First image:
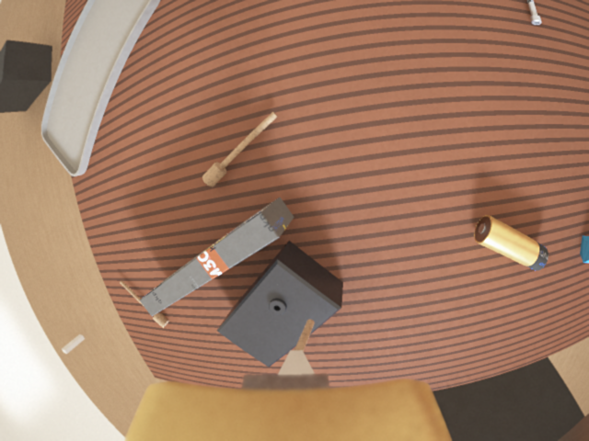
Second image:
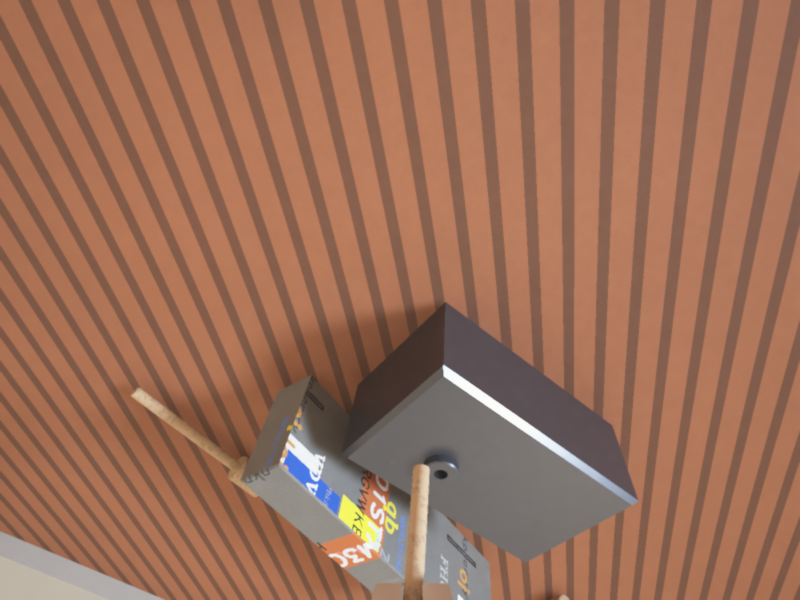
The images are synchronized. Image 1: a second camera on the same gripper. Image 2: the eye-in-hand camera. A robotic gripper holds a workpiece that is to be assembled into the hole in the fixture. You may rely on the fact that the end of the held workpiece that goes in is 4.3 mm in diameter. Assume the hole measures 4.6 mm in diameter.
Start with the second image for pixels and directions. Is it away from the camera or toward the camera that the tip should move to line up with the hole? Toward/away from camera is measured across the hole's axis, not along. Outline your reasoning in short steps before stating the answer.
The second image: tip at (421, 469), hole at (440, 474)
The first image: tip at (310, 322), hole at (277, 308)
Let g be the gap along the axis, d the offset away from the second image's camera, and s the offset to the right in the second image
s ≈ -5.7 mm
In the second image it looks -1.1 mm out along the axis: 0.78 g + 0.62 d + 0.01 s = -1.1
In the first image it looks 20.6 mm across the axis (right is positive): -0.93 d + 0.38 s = 20.6
Solving: g = 18.1 mm, d = -24.5 mm
=> away

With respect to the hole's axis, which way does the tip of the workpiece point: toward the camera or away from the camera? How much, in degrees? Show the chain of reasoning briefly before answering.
Tip at (421, 469)
30 mm back along its center line: (413, 590)
If it were straight, that would be at (413, 583)
The difference has a component of 7.6 px away from the camera
At about 2.49 px/mm, that's 7.6 / 2.49 = 3.1 mm
Its tail end leans asin(3.1 / 30) = 6° that way, so its tip points toward the camera
=> 6° toward

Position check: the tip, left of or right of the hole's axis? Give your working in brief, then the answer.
Tip at (421, 469), hole at (440, 474)
Gap along the axis ≈ 18.2 mm
Pushed straight in, it lands at (424, 418)
Its miss has a component of 18.5 px left
Scale that way ≈ 3.24 px/mm
Offset = 18.5 / 3.24 = 5.7 mm
=> left
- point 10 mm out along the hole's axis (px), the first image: (273, 317)
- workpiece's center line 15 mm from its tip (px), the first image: (303, 339)
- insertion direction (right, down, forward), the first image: [0.19, -0.28, 0.94]
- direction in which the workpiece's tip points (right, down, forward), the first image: [0.29, -0.27, 0.92]
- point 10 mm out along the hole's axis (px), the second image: (439, 501)
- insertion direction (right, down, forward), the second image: [0.08, -0.52, 0.85]
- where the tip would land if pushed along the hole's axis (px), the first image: (314, 304)
